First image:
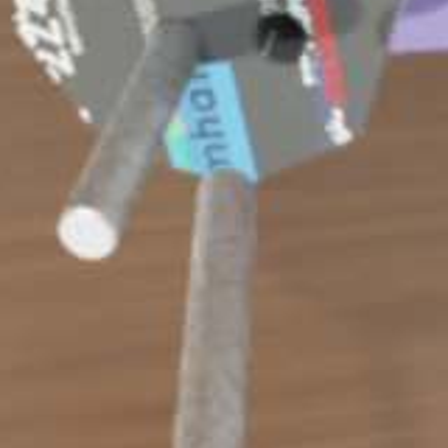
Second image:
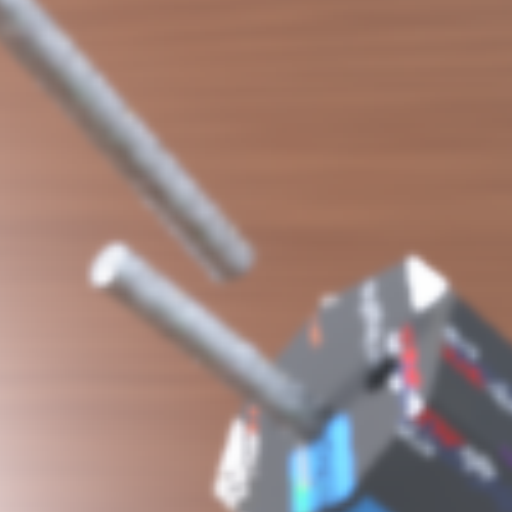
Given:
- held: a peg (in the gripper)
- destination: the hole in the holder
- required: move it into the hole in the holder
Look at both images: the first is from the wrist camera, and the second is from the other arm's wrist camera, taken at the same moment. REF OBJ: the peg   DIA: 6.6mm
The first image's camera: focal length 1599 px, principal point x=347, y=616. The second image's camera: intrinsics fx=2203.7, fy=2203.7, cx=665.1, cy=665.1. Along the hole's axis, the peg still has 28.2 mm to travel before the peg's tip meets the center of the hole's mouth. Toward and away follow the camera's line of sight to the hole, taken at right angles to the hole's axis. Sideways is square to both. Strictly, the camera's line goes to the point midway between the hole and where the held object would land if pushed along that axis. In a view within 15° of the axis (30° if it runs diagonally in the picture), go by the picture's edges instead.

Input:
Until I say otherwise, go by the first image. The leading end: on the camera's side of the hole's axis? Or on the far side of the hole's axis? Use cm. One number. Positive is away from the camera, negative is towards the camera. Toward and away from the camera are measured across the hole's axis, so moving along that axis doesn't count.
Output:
0.25
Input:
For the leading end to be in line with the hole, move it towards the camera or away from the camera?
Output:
towards
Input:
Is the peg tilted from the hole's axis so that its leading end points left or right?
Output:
left
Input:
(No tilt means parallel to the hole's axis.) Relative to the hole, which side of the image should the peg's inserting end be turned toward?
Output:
Right
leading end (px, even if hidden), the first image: x=227, y=189
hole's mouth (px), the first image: x=281, y=39
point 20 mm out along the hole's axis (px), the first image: x=245, y=129
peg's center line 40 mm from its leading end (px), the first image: x=208, y=438
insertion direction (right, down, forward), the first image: [0.18, -0.75, 0.64]
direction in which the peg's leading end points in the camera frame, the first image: [0.00, -0.78, 0.63]
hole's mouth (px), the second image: x=381, y=372
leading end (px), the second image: x=235, y=267
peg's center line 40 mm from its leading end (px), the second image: x=43, y=51
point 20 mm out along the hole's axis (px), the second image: x=281, y=289
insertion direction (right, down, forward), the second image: [0.62, 0.50, 0.61]
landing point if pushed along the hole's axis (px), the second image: x=379, y=384
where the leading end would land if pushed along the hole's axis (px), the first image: x=280, y=58
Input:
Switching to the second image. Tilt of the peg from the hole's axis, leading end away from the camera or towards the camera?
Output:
away
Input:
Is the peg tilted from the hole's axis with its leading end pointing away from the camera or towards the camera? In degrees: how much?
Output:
away, 7 deg
